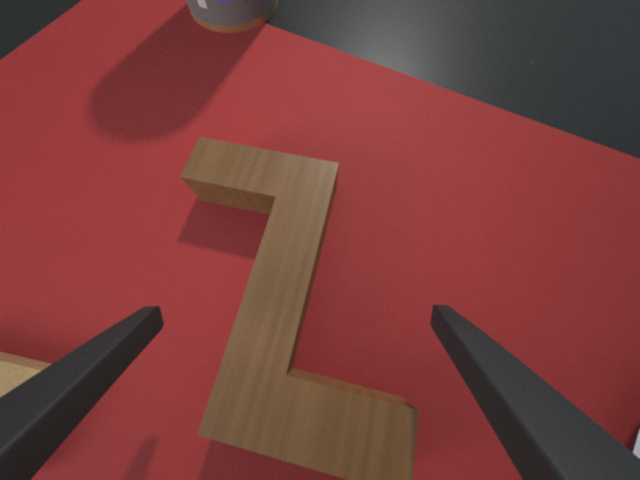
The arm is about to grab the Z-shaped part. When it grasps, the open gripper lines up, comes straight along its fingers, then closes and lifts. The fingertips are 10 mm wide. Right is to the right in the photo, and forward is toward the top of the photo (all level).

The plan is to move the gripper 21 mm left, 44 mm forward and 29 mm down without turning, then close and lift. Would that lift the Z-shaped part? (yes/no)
yes

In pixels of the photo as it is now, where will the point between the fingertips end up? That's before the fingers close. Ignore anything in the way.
[265, 232]

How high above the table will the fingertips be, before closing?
11 mm
